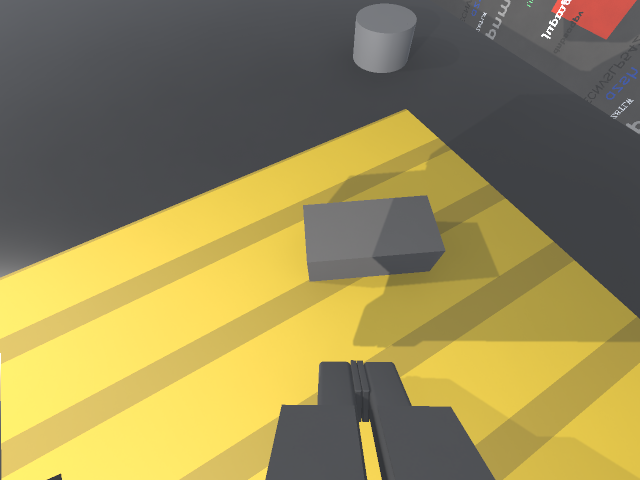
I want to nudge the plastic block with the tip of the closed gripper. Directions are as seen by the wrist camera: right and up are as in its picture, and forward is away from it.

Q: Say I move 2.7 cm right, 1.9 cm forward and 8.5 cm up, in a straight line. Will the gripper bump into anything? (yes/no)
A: no

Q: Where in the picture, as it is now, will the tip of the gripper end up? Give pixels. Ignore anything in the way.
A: (409, 175)

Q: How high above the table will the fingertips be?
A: 4.0 cm
